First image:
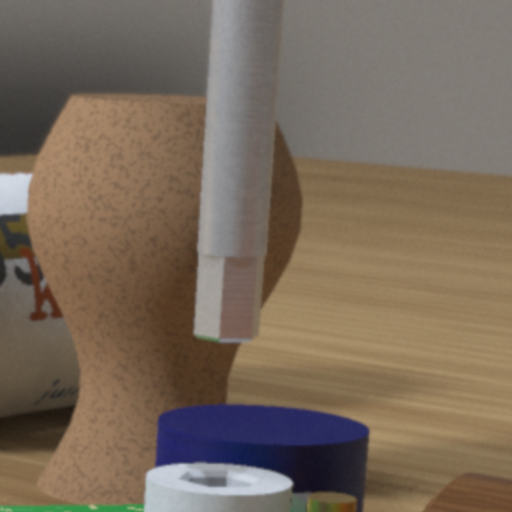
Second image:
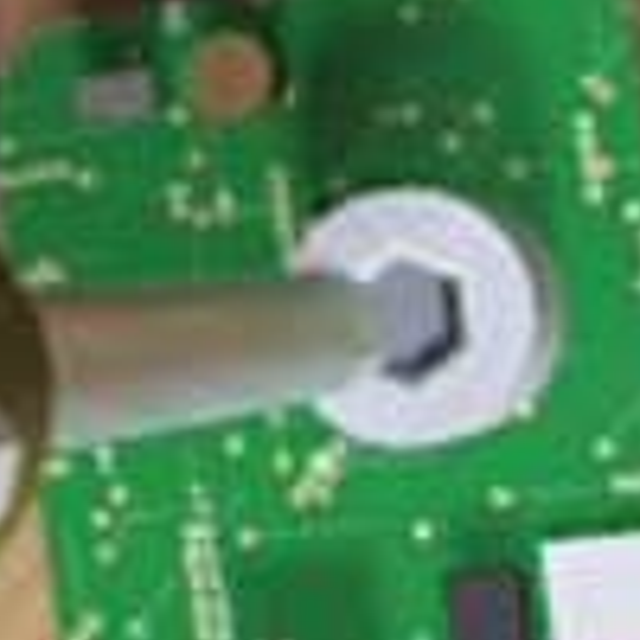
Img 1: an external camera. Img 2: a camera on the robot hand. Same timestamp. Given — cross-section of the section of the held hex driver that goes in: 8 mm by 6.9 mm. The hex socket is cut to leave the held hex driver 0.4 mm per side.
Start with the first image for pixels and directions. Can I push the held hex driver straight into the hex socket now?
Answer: Yes. It's lined up and straight, so push it straight in.
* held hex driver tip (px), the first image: [226, 338]
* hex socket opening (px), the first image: [219, 478]
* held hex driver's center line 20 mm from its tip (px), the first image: [237, 166]
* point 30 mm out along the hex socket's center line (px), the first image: [235, 227]
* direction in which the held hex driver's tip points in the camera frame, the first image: [-0.04, 0.96, 0.27]
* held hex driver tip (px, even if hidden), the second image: [339, 329]
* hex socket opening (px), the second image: [403, 318]
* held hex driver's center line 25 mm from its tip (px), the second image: [227, 345]
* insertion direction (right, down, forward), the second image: [0.45, -0.05, 0.89]
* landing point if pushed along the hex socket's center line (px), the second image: [402, 321]
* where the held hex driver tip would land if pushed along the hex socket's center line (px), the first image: [217, 478]
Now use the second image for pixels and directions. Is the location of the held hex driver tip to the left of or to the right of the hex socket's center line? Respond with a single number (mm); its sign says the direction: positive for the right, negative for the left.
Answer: 0
